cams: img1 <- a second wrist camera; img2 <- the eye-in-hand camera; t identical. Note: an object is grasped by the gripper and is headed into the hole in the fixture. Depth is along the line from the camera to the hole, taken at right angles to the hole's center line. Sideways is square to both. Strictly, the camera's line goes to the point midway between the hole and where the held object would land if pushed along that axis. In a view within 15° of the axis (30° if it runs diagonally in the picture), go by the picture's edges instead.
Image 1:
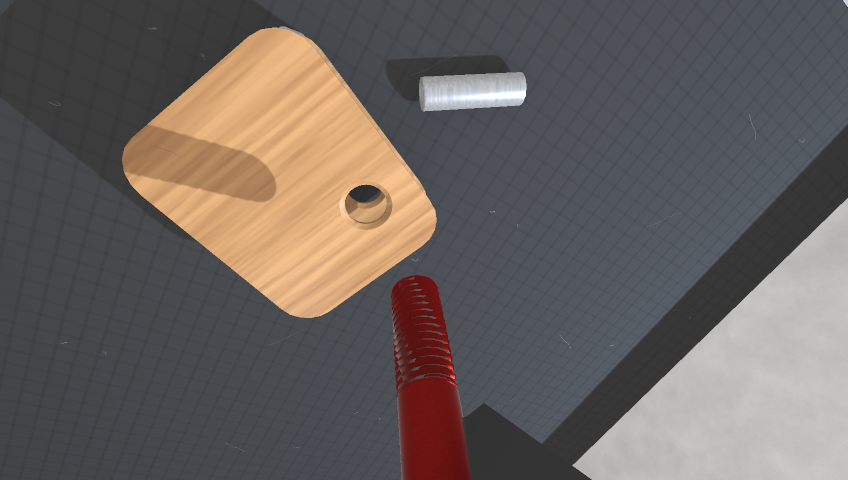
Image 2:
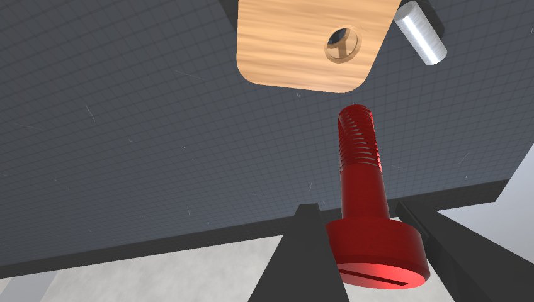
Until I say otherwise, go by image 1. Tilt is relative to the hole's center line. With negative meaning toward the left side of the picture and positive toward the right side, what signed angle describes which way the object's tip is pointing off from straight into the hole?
+5°
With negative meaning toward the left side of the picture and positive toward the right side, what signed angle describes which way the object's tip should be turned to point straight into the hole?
-5°
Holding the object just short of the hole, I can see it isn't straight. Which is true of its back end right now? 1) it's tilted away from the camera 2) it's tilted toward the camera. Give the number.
1
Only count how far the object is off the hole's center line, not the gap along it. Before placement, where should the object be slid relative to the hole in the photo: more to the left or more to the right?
It should be slid more to the left.
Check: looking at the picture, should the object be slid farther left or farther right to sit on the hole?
Farther left
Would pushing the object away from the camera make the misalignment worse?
Yes
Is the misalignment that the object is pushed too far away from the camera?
Yes
